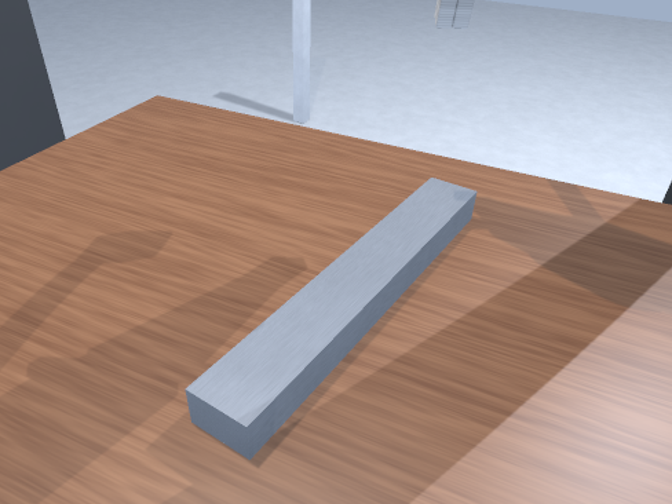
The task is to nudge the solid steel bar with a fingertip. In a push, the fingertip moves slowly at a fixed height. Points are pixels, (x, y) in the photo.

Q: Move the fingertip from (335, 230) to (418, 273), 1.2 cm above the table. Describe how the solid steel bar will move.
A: It slides, and turns clockwise by about 25° (seen from above).
